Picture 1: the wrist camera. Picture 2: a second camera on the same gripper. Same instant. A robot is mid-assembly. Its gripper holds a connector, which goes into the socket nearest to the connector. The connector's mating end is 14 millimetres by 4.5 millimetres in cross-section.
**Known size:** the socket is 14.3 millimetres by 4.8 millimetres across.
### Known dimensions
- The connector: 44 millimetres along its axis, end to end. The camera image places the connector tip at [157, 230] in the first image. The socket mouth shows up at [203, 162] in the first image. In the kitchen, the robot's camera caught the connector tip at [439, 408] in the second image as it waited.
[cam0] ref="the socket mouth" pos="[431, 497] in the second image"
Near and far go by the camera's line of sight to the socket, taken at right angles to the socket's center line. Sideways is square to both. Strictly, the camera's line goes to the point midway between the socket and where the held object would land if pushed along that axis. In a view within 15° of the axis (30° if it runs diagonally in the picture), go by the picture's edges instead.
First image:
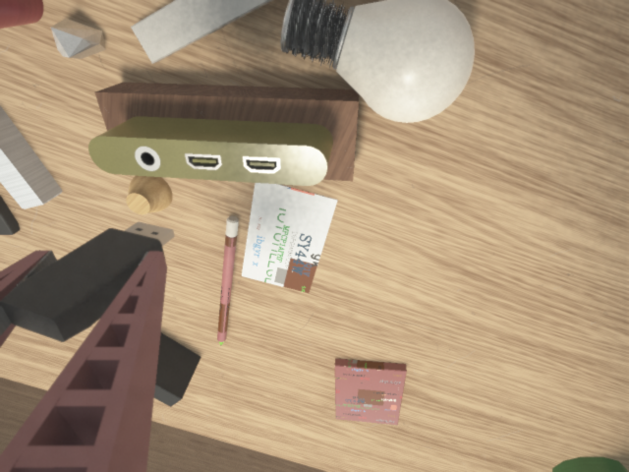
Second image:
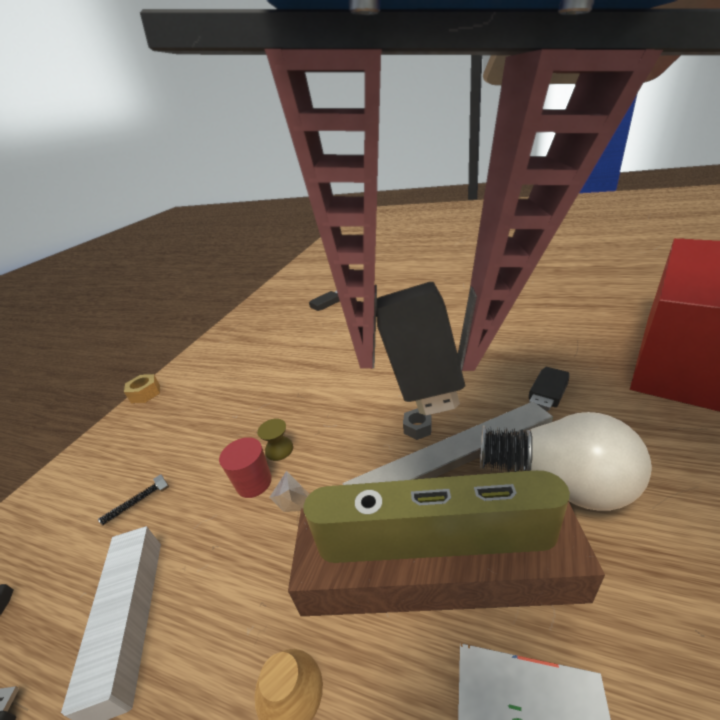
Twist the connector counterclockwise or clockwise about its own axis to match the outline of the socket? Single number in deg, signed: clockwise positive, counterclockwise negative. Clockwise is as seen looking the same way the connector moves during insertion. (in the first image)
-1

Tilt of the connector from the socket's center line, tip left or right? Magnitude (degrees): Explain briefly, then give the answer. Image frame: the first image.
Tip at [157, 230]
30 mm back along its center line: [81, 285]
If it were straight, that would be at [102, 292]
The difference has a component of 20.1 px left
At about 4.02 px/mm, that's 20.1 / 4.02 = 5.0 mm
Its rear end leans asin(5.0 / 30) = 10° that way, so its tip points right
So: 10° right

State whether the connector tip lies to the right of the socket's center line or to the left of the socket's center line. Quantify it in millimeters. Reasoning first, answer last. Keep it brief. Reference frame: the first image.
Tip at [157, 230], socket at [203, 162]
Gap along the axis ≈ 52.7 mm
Pushed straight in, it lands at [213, 167]
Its miss has a component of 11.1 px right
Scale that way ≈ 2.33 px/mm
Offset = 11.1 / 2.33 = 4.8 mm
So: 4.8 mm right
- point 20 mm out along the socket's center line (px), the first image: [185, 181]
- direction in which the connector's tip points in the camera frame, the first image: [0.32, -0.50, 0.80]
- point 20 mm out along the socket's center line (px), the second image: [429, 466]
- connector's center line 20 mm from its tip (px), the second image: [425, 361]
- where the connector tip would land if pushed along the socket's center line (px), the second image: [441, 501]

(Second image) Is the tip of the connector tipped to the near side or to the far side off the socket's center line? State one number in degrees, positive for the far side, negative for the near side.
-1

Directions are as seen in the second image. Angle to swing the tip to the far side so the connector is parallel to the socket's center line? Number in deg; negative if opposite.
1

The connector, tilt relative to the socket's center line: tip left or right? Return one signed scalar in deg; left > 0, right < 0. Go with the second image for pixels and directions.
-12

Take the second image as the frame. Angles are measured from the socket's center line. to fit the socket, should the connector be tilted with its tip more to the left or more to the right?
left

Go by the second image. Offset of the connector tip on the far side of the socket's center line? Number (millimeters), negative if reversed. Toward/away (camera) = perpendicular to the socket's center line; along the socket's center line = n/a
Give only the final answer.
-2.1

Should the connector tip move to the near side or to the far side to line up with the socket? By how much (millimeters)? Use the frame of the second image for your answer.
2.1 mm to the far side

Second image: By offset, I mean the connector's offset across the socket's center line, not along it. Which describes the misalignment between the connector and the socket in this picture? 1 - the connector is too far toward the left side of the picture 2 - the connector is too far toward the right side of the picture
2

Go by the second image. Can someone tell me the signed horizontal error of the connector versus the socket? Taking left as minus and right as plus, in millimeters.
+4.4 mm
